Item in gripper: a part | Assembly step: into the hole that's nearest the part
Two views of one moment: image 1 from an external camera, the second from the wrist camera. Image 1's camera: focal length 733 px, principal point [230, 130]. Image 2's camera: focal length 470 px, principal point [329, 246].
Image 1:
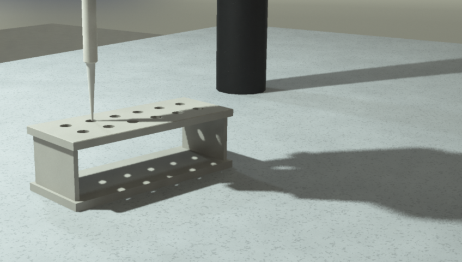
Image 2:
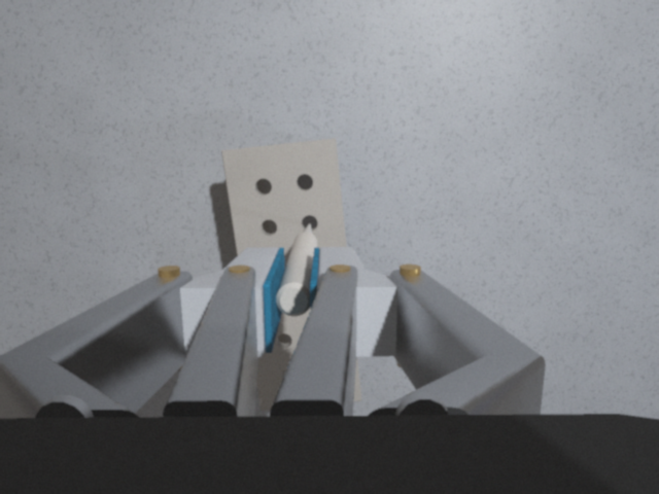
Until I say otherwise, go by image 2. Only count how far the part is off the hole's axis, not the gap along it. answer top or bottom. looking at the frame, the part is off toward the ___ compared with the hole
bottom
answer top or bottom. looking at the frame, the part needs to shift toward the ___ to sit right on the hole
top
